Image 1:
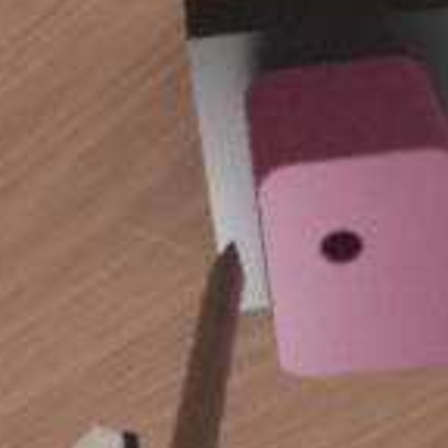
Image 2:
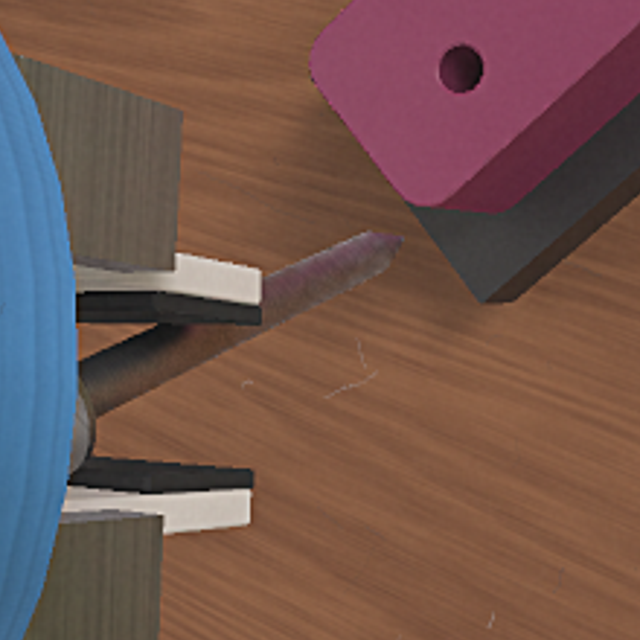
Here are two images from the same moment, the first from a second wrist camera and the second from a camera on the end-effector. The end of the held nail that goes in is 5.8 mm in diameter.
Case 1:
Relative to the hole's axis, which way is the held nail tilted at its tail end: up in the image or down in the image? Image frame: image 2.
down
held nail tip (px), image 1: (232, 242)
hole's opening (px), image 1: (341, 247)
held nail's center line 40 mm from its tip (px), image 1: (197, 431)
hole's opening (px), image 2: (459, 68)
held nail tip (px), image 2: (401, 239)
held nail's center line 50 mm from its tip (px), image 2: (189, 340)
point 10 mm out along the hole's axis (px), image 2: (431, 59)
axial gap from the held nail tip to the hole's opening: 15.0 mm
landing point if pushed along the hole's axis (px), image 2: (445, 241)
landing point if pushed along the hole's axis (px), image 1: (226, 179)
